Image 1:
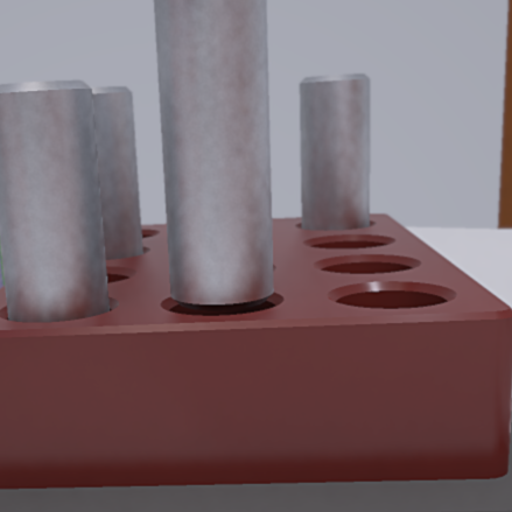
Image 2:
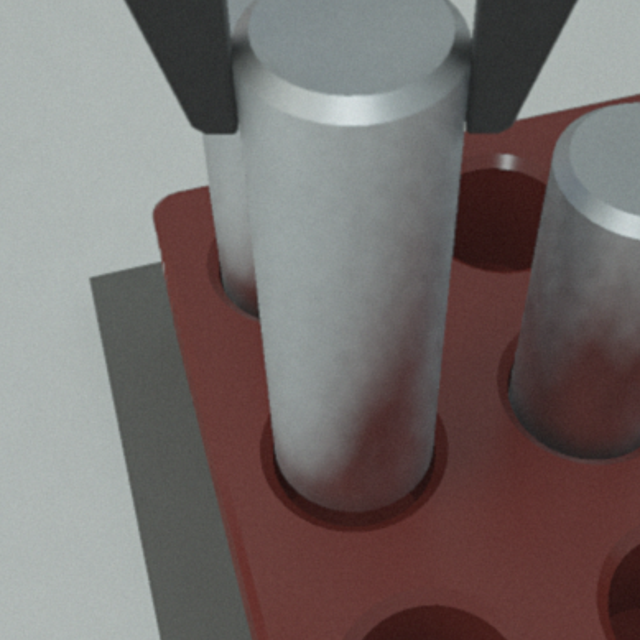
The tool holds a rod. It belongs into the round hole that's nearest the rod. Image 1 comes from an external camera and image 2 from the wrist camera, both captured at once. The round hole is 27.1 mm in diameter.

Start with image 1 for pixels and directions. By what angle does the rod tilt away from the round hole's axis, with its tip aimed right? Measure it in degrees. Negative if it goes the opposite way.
-0.1
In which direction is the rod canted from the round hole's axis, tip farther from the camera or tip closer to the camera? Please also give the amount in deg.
0.1° farther
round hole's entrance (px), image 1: x=221, y=300
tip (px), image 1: x=222, y=300
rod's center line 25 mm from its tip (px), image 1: x=218, y=200
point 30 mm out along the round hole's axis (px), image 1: x=216, y=180
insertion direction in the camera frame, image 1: [0.06, 0.96, 0.27]
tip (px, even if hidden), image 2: x=354, y=446
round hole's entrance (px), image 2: x=354, y=445
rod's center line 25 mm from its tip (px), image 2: x=353, y=359
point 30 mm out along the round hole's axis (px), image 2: x=353, y=339
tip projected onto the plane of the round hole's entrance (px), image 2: x=354, y=446
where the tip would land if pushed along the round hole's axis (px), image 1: x=222, y=301
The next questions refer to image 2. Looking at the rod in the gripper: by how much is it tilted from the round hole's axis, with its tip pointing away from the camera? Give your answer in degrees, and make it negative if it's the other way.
0.1
